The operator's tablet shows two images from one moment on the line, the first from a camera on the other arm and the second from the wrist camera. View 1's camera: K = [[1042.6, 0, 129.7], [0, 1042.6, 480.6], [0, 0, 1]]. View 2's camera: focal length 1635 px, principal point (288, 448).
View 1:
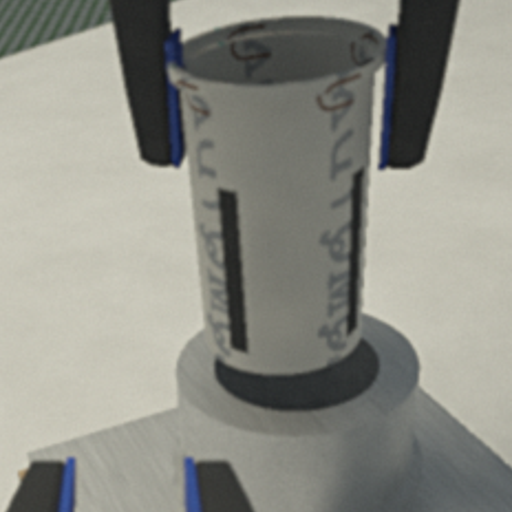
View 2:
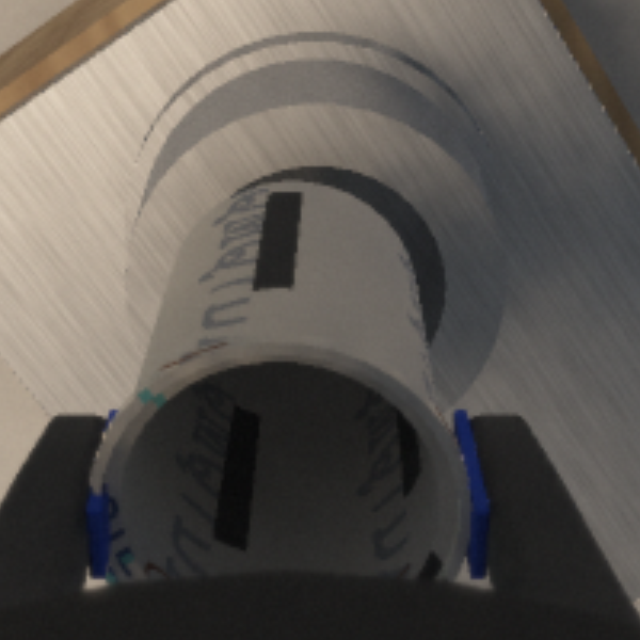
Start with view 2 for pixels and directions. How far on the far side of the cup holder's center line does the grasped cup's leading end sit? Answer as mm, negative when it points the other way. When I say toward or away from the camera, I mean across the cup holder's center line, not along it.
-1.3
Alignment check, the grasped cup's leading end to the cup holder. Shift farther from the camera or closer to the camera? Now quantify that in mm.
Farther, 1.3 mm
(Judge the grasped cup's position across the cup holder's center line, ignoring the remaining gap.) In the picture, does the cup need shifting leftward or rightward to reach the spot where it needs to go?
It needs shifting rightward.
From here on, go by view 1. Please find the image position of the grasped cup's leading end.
(282, 331)
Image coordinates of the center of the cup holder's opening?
(295, 363)
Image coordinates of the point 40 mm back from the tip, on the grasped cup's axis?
(277, 104)
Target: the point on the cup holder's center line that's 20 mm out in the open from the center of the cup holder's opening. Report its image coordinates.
(296, 262)
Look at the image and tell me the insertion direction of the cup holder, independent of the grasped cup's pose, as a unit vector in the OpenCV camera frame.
[0.09, 0.77, 0.63]
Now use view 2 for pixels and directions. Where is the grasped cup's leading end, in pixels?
(292, 301)
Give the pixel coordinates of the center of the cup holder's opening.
(315, 292)
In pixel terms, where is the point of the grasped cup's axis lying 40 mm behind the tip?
(281, 472)
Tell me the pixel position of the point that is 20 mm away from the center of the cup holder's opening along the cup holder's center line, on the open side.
(316, 364)
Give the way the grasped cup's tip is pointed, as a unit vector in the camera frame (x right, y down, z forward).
[0.03, -0.45, 0.89]
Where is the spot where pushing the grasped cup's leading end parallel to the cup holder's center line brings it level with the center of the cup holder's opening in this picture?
(293, 281)
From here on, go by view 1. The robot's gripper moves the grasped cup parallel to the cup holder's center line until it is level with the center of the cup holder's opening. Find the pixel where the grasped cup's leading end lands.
(282, 359)
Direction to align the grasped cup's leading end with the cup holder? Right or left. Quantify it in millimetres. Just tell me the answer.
Right, 2.4 mm
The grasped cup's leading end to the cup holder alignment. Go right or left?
Right
